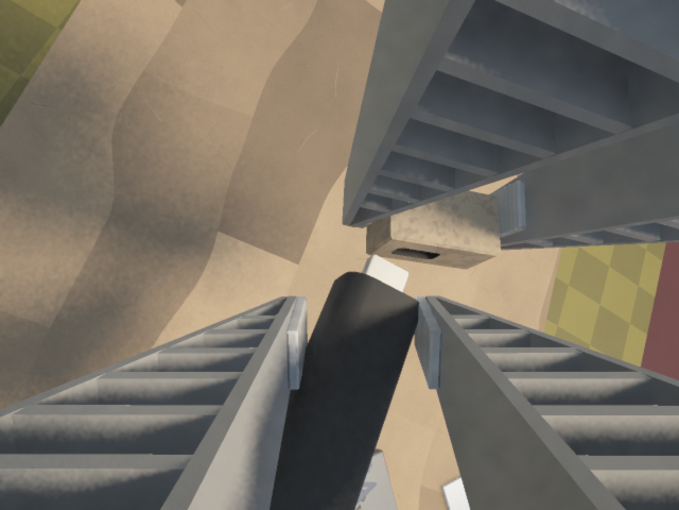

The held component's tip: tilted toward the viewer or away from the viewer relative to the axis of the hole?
away
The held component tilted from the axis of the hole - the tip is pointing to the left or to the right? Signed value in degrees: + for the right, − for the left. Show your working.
Tip at [388, 265]
50 mm back along its center line: [309, 471]
If it were straight, that would be at [387, 488]
The difference has a component of 74.6 px to the left
At about 4.71 px/mm, that's 74.6 / 4.71 = 15.8 mm
Its tail end leans asin(15.8 / 50) = 18° that way, so its tip points to the right
=> 18
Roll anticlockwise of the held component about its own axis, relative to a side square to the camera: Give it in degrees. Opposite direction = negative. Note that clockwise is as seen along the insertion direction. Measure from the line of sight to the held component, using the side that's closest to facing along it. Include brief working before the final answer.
Across its tip, its midline runs from [370, 256] to [405, 274]
Square to the camera, that would run from [369, 258] to [407, 272]
So it's rolled about 18° clockwise
=> -18
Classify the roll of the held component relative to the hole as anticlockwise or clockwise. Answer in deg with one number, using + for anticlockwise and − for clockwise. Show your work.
Across its tip, its midline runs from [370, 256] to [405, 274]
Matched to the hole, that would run from [371, 256] to [405, 274]
So it's rolled about 0°
=> 0
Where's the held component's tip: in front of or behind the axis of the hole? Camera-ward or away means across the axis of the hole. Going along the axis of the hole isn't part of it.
in front
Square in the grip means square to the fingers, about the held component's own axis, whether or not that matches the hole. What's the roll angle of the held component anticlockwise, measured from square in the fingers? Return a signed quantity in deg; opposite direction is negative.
-22
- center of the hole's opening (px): [415, 253]
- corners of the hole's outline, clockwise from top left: [389, 253], [399, 247], [442, 254], [431, 260]
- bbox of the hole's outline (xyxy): [389, 247, 442, 260]
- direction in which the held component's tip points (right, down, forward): [0.36, -0.85, 0.38]
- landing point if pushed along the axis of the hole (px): [388, 251]
